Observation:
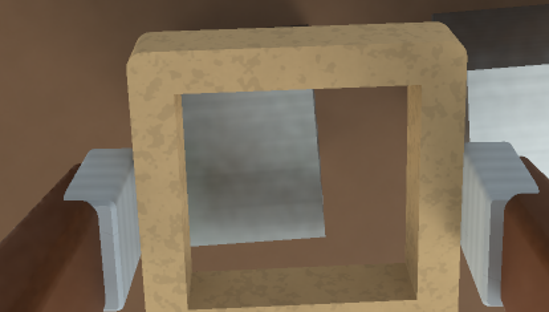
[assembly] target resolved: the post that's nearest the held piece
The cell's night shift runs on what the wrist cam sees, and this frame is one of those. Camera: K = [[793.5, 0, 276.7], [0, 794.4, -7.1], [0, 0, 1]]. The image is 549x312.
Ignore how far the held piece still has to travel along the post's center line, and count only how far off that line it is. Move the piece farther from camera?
Yes
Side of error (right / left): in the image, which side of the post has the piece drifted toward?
Right
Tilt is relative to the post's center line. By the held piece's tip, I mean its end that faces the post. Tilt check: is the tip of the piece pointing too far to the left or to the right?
left
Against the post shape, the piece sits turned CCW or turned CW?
CW
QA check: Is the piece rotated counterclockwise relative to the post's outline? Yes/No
No
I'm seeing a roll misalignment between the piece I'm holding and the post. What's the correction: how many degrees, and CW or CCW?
4° CCW
